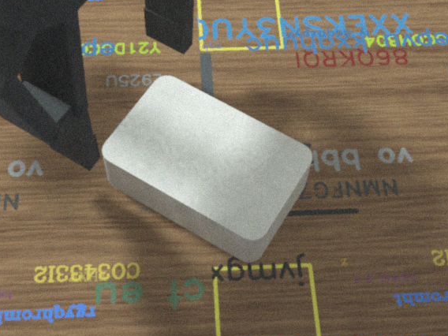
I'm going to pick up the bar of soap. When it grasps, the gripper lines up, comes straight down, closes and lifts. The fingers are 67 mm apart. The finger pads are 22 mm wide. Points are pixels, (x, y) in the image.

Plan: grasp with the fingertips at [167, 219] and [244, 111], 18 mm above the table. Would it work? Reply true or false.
true
